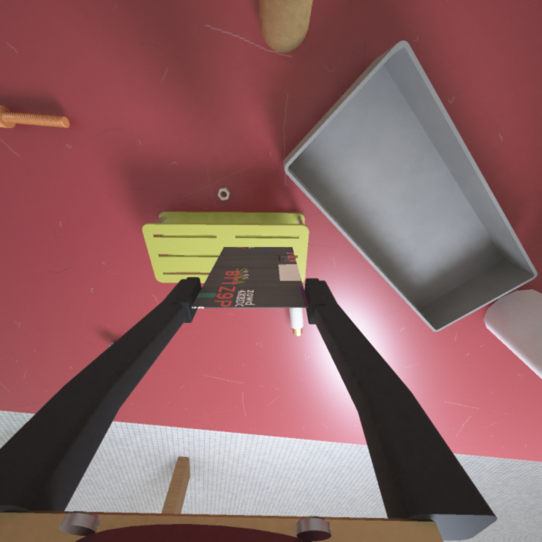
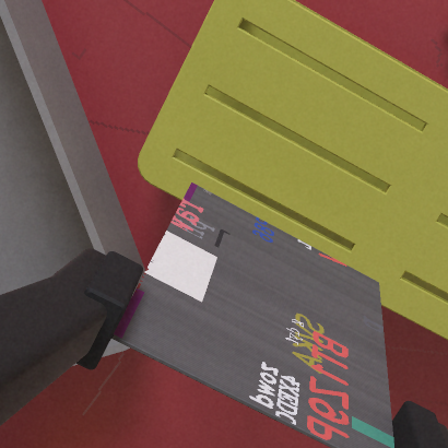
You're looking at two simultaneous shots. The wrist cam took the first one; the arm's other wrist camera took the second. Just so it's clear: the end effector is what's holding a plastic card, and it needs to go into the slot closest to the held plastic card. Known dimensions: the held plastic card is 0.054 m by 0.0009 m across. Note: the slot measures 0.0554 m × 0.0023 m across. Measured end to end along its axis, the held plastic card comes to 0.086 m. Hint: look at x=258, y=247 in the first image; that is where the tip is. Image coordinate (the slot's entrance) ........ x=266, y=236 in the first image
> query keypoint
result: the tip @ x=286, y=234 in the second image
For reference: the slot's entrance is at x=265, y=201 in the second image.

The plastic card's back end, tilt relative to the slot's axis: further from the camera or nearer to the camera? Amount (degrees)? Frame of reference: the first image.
Nearer, 6°
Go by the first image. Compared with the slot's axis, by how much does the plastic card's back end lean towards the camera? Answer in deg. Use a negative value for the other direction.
6
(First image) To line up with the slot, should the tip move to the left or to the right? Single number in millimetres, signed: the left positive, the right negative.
-6.2
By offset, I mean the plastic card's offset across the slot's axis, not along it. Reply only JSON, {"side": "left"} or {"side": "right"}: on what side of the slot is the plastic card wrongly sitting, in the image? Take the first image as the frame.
{"side": "left"}
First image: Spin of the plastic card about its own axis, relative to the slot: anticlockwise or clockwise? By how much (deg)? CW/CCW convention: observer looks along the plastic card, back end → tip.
0°
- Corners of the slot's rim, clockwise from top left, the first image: x=235, y=235, x=298, y=235, x=298, y=238, x=235, y=237
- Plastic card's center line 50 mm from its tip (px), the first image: x=254, y=274
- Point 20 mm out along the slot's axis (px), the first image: x=266, y=246
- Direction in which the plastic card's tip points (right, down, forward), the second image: [0.07, -0.43, 0.90]
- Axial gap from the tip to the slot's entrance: 22.2 mm
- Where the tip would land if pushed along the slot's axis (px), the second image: x=285, y=212
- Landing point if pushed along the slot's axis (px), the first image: x=259, y=236
